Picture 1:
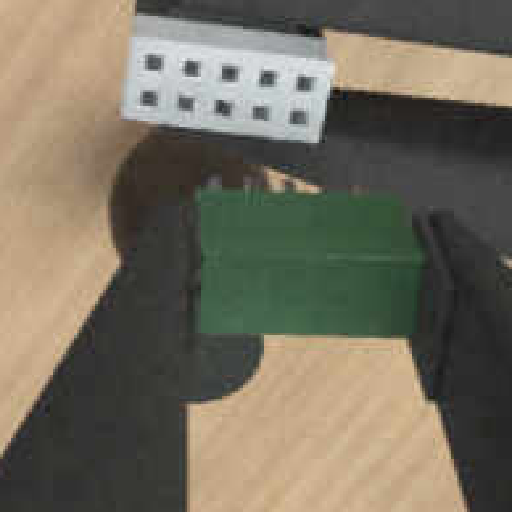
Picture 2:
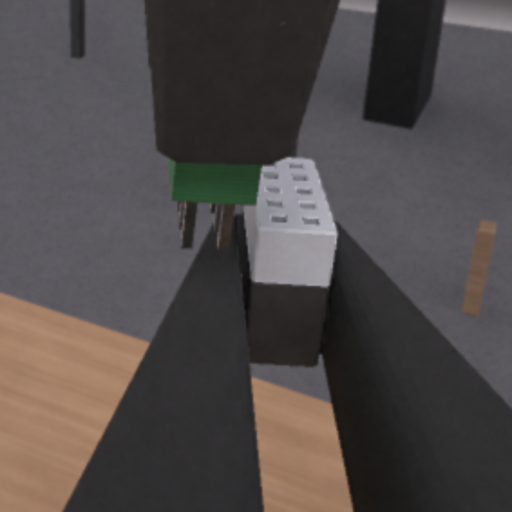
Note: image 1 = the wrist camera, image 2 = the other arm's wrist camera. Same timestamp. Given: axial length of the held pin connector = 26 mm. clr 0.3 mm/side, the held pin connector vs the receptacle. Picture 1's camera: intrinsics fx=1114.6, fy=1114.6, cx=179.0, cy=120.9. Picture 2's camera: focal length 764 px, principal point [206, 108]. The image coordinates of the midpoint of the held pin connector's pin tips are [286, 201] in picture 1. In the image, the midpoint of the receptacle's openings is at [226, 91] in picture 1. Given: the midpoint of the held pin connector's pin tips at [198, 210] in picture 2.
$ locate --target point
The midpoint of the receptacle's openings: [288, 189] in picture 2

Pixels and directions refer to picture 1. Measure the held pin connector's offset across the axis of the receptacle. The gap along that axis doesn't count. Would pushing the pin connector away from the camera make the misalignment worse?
Yes
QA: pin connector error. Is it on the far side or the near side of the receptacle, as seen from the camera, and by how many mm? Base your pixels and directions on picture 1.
Far side, 17.3 mm
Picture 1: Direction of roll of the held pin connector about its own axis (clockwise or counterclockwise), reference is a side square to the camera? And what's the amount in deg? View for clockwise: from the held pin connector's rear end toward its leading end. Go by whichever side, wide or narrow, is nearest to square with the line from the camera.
17° clockwise
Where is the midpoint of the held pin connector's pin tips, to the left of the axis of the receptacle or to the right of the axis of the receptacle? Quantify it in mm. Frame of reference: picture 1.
6.1 mm right
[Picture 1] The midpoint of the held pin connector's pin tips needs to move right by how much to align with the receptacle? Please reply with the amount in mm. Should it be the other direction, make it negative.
-6.1
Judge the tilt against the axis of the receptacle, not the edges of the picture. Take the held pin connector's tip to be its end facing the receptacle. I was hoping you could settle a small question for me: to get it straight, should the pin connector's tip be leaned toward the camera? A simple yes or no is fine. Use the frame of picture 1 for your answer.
Yes
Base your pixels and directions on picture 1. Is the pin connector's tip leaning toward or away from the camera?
It's leaning away from the camera.
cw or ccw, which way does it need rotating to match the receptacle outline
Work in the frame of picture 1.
cw
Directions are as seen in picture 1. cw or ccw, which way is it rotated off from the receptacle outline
ccw
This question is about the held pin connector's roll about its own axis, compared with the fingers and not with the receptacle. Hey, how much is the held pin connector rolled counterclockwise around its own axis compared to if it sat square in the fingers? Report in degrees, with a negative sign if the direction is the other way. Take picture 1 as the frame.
0
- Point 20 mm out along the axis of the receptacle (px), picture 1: [232, 157]
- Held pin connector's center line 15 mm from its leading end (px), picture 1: [298, 253]
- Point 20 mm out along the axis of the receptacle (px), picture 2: [302, 73]
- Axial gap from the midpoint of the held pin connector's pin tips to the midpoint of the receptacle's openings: 0.7 mm
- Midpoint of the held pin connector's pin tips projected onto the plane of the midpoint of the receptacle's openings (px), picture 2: [197, 214]
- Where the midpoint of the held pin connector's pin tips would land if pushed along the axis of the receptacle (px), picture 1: [285, 198]
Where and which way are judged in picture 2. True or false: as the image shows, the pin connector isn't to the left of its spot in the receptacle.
False
